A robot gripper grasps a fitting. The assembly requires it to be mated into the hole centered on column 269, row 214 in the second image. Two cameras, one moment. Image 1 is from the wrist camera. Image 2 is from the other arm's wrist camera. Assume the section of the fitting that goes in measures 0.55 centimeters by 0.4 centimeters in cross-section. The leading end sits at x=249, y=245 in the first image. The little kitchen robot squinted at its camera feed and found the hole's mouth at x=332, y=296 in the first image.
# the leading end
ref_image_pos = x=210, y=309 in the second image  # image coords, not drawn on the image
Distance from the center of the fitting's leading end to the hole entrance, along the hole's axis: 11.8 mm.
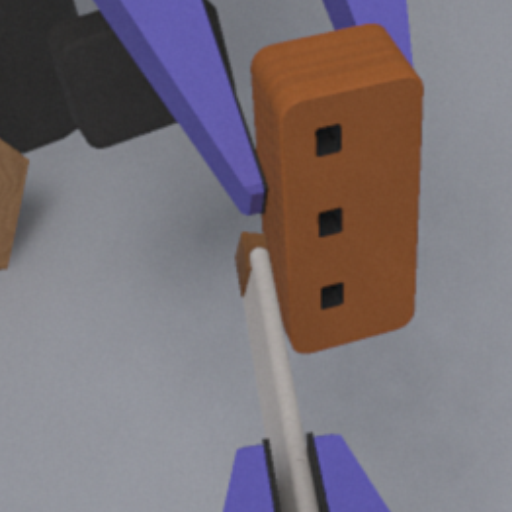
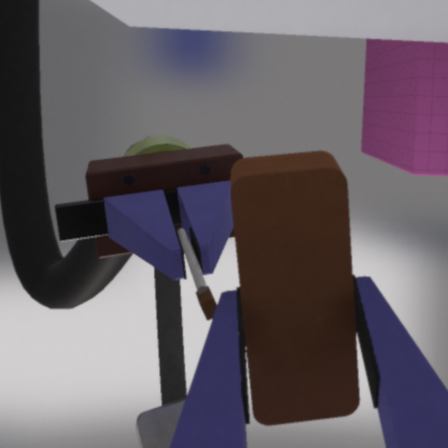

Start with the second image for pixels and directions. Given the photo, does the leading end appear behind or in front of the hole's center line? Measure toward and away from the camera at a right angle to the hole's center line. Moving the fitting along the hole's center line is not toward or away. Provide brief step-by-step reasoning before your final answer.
The second image: leading end at x=210, y=309, hole at x=269, y=214
The first image: leading end at x=249, y=245, hole at x=332, y=296
Let g be the gap along the axis, d the offset away from the second image's camera, and s the offset to the right in the second image
s ≈ -14.8 mm
In the second image it looks -22.0 mm out along the axis: 0.33 g - 0.94 d - 0.13 s = -22.0
In the first image it looks -12.6 mm out along the axis: 0.75 g - 0.65 d + 0.14 s = -12.6
Solving: g = 11.5 mm, d = 29.5 mm
Answer: Behind

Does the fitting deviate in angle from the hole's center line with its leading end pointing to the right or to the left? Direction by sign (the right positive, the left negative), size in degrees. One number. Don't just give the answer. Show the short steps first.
Leading end at x=210, y=309
50 mm back along its center line: x=190, y=255
If it were straight, that would be at x=215, y=240
The difference has a component of 25.3 px to the left
At about 3.05 px/mm, that's 25.3 / 3.05 = 8.3 mm
Its back end leans asin(8.3 / 50) = 10° that way, so its leading end points to the right
Answer: 10

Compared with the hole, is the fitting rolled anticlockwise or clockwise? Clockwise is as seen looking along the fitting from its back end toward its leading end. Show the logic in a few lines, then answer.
Across its leading end, its midline runs from x=203, y=312 to x=217, y=305
Matched to the hole, that would run from x=202, y=310 to x=217, y=308
So it's rolled about 17° clockwise
Answer: Clockwise

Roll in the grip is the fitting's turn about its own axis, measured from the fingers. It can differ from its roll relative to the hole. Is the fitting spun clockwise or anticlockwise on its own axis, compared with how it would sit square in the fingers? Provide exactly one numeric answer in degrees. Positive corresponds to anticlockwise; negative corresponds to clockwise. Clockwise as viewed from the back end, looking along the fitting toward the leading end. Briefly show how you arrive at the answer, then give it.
Across its leading end, its midline runs from x=203, y=312 to x=217, y=305
Square in the fingers, that would run from x=202, y=310 to x=217, y=308
So it's rolled about 17° clockwise
Answer: -17

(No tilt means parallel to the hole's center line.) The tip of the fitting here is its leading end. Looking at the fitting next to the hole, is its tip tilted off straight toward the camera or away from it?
Its tip is tilted off toward the camera.

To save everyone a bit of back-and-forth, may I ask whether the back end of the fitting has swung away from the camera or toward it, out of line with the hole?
Away
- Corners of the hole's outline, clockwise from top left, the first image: x=320, y=287, x=343, y=281, x=344, y=304, x=320, y=310
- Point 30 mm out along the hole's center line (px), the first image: x=394, y=420
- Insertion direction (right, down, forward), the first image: [-0.32, -0.62, 0.72]
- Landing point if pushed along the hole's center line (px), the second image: x=208, y=331
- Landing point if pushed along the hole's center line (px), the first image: x=229, y=199
